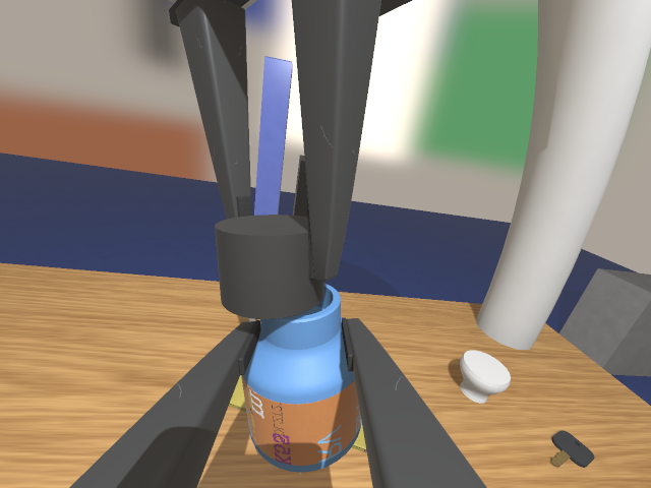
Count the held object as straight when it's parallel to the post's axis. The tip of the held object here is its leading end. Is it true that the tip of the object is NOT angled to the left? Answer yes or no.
no
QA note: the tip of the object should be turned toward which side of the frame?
Right
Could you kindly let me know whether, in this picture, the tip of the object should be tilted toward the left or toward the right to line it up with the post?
The tip should be tilted toward the right.
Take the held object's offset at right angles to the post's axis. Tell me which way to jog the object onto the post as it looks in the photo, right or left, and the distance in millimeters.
Right, 10.7 millimeters
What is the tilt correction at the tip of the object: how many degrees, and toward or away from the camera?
3° away from the camera
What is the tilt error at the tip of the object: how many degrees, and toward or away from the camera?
3° toward the camera
